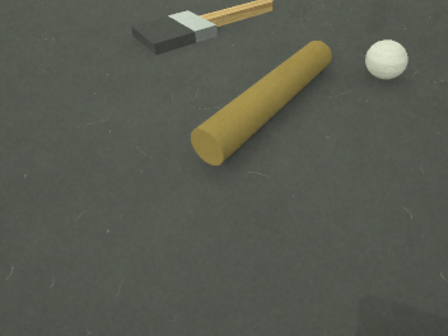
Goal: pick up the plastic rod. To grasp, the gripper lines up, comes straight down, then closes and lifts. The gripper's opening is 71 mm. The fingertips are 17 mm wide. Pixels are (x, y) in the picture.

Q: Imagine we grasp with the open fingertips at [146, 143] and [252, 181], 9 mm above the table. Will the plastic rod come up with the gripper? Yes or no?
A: No
